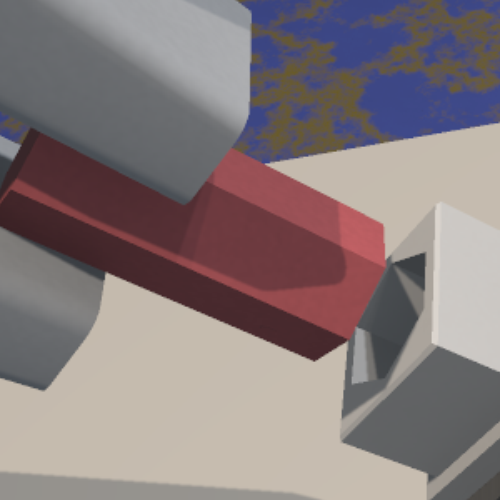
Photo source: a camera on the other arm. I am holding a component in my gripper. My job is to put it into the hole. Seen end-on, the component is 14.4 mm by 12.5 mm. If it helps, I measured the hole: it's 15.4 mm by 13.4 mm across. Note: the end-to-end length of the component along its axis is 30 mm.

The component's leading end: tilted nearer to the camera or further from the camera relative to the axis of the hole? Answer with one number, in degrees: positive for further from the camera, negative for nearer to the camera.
-1
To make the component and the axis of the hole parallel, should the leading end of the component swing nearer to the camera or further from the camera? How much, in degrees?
1° further
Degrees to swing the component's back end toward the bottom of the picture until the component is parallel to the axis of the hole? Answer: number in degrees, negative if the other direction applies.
+1
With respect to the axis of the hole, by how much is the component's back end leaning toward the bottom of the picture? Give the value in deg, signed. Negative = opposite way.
-1
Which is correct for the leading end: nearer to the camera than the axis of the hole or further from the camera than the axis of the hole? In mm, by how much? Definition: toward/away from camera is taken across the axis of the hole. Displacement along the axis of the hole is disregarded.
4.9 mm nearer
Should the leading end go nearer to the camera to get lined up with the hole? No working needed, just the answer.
No
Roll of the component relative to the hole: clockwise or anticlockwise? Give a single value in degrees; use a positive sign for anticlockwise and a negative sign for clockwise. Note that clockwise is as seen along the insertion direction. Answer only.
+11
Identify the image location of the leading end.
(349, 292)
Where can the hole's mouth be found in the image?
(388, 318)
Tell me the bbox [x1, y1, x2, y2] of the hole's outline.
[352, 253, 425, 383]
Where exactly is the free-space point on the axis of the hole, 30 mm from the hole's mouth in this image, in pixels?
(90, 190)
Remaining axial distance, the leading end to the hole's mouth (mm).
6.5 mm
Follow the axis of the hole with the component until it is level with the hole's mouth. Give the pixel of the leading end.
(408, 318)
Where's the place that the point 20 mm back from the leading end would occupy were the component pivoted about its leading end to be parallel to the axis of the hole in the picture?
(142, 203)
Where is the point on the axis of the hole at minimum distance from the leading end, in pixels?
(330, 293)
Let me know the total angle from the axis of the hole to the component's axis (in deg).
2
